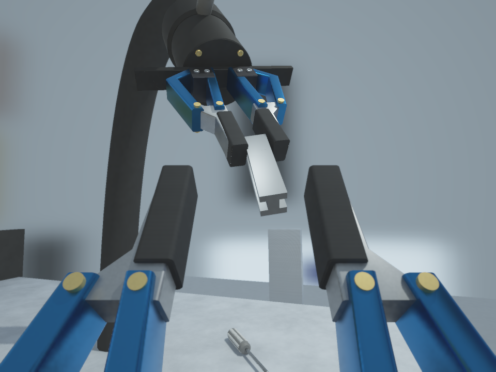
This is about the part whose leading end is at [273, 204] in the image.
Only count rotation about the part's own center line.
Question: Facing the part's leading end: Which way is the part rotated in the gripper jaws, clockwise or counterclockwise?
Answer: Counterclockwise
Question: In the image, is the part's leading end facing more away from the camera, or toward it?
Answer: Toward
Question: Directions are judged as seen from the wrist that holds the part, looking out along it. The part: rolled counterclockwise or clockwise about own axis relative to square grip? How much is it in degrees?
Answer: 9° clockwise
